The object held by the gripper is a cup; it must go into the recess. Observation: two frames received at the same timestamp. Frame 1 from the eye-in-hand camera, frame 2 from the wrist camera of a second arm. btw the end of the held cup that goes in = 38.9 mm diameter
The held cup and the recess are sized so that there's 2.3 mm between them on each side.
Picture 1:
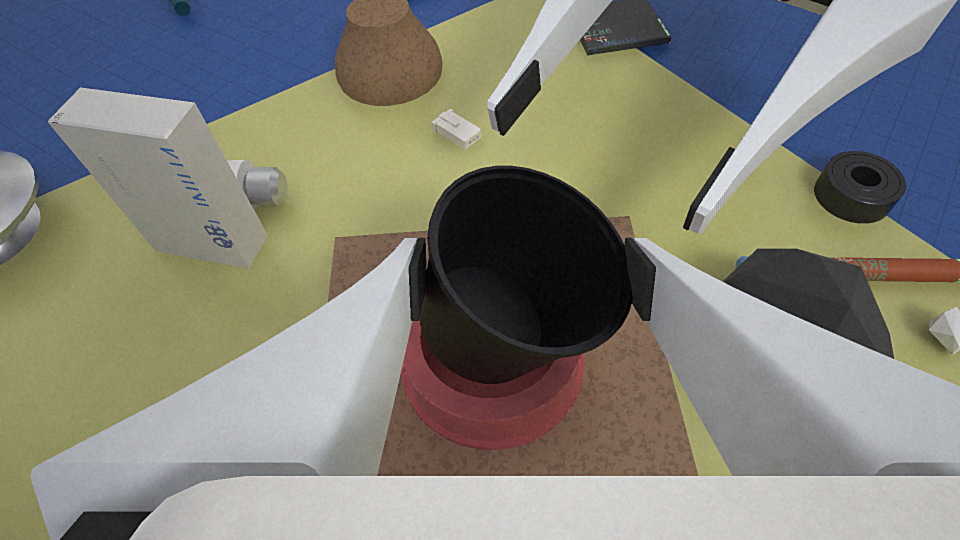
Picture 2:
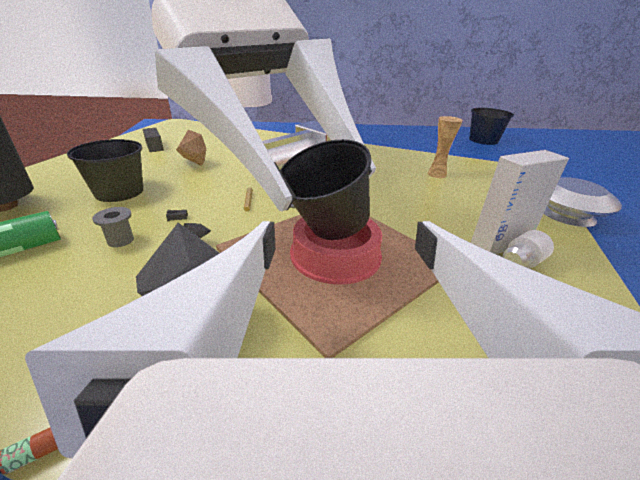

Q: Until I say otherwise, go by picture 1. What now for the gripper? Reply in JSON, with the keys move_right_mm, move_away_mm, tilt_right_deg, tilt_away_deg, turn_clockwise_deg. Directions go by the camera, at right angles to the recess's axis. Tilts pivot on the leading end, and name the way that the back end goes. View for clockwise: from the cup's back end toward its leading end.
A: {"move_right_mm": 1.9, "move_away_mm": 0.9, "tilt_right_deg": -22, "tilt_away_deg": 4, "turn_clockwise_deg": 0}
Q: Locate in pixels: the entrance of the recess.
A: (489, 332)
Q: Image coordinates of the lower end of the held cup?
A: (482, 321)
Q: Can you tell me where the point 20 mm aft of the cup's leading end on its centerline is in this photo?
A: (507, 289)
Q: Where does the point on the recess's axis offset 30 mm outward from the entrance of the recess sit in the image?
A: (486, 277)
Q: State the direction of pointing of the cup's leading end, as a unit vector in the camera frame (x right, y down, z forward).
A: [-0.33, 0.51, 0.79]
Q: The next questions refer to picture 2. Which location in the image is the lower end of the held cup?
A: (339, 217)
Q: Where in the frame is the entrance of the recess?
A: (337, 230)
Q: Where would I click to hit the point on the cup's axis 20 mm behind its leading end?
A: (331, 193)
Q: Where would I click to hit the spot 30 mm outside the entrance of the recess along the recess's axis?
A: (341, 187)
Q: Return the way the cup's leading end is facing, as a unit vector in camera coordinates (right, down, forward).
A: [0.29, 0.67, 0.68]
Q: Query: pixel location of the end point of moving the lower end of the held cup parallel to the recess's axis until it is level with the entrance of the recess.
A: (338, 228)
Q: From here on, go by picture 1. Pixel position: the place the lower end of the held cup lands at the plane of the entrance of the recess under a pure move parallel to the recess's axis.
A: (484, 335)
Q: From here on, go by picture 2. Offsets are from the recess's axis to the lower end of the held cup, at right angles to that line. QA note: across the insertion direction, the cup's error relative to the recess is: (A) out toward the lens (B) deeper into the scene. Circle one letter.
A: B
